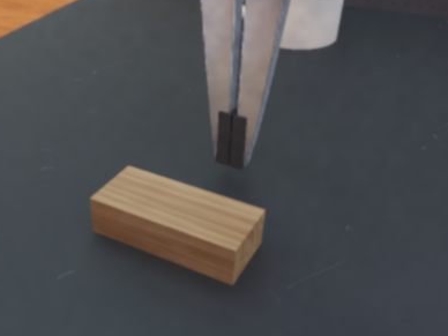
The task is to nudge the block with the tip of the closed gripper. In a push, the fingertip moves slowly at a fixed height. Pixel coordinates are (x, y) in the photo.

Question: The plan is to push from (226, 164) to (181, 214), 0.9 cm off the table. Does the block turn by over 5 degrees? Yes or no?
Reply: No
